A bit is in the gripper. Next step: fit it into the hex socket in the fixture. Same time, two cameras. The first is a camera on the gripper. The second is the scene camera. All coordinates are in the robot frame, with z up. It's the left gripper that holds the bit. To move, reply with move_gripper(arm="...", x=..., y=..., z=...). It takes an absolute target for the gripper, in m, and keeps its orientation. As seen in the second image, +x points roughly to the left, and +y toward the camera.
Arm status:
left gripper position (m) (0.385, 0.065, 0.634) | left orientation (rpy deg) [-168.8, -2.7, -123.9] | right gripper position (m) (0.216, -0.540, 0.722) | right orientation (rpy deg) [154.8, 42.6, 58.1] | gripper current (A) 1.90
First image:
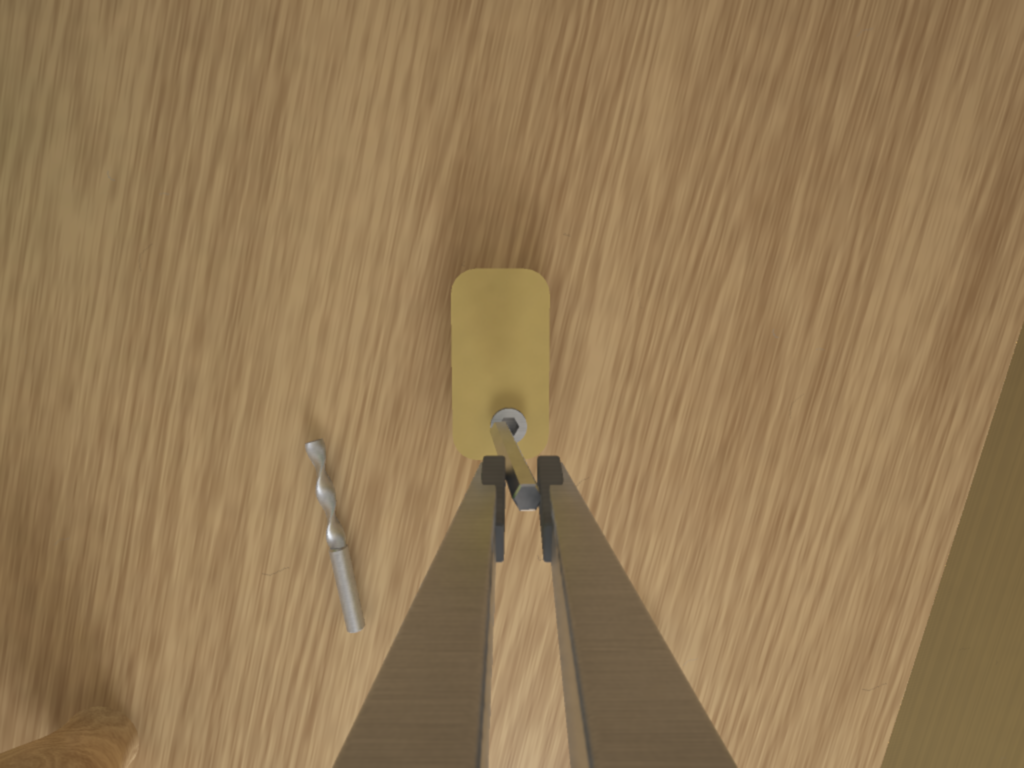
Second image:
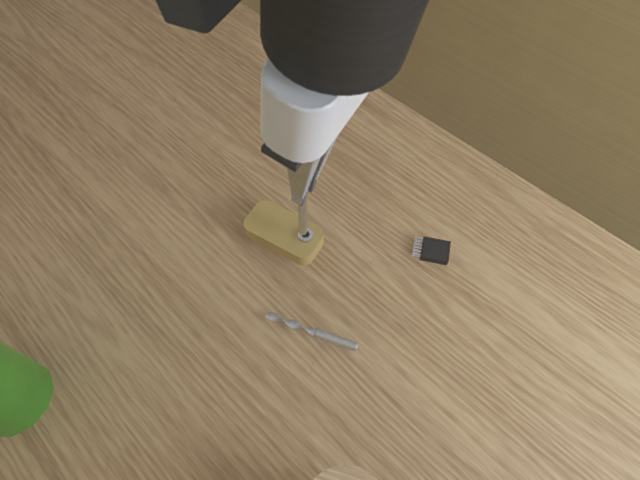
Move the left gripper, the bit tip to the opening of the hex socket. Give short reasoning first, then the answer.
Now at (0.385, 0.065, 0.634)
Move by (-0.002, -0.003, -0.009)
x: 0.385 - 0.002 = 0.383
y: 0.065 - 0.003 = 0.062
z: 0.634 - 0.009 = 0.625
Final answer: move_gripper(arm="left", x=0.383, y=0.062, z=0.625)
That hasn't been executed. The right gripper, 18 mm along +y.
move_gripper(arm="right", x=0.216, y=-0.522, z=0.722)
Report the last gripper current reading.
1.90 A
